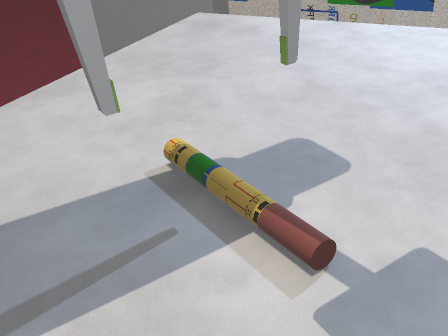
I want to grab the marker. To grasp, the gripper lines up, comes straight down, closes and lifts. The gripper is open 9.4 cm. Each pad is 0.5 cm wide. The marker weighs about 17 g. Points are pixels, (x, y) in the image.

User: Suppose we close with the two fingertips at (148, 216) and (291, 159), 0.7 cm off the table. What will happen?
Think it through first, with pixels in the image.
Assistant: Way in: clear.
The fingers overlap it by 0.9 cm from their tips.
Width at the pads: 1.5 cm
Once gripped, the pads press on it head-on.
Weight: about 17 g
Center of mass: (237, 193), 1.3 cm horizontally from the middle of where it's gripped
The pads can hold that.
Answer: It's held firmly, and lifts cleanly.
